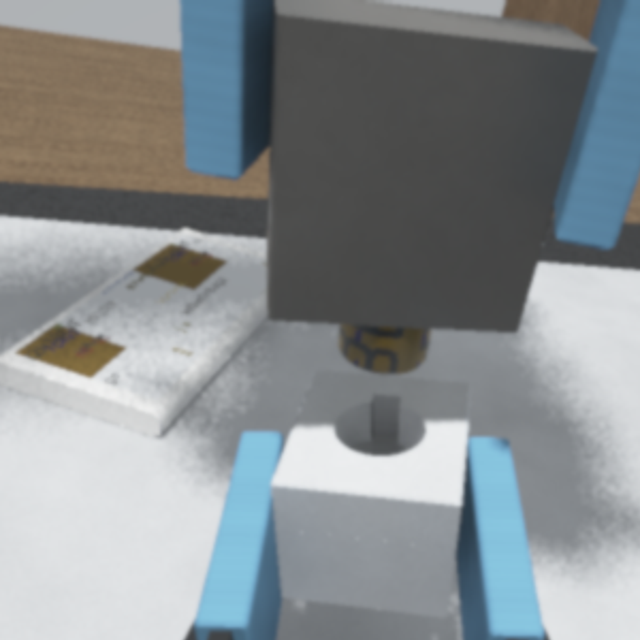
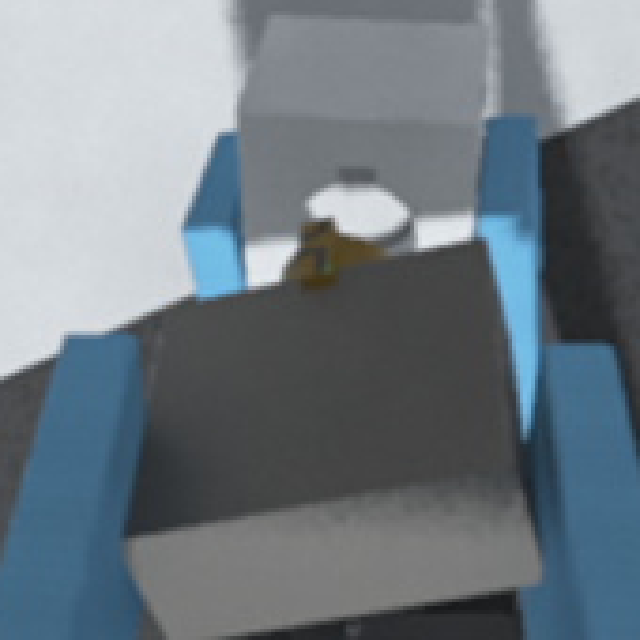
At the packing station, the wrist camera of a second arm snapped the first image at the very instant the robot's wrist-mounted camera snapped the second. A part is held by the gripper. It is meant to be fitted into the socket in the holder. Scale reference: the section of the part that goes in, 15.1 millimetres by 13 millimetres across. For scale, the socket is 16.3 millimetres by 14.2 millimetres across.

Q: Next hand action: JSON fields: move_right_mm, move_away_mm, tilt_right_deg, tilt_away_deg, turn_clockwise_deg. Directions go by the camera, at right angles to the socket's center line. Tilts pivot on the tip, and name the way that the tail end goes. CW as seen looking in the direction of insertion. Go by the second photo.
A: {"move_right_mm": 0.7, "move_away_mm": 2.1, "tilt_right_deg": -6, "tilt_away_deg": 1, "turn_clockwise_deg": 15}
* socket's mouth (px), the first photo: (379, 428)
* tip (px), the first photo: (382, 351)
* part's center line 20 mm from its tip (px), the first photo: (403, 214)
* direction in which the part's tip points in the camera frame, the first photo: [-0.12, 0.74, 0.66]
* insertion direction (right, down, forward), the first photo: [-0.01, 0.75, 0.66]
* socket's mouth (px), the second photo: (356, 238)
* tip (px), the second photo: (340, 282)
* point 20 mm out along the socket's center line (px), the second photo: (333, 343)
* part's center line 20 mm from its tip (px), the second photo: (336, 401)
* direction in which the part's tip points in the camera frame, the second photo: [0.02, -0.67, 0.74]
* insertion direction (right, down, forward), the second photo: [0.13, -0.67, 0.73]
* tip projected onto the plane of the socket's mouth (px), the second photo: (353, 221)
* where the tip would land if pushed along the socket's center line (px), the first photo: (380, 419)
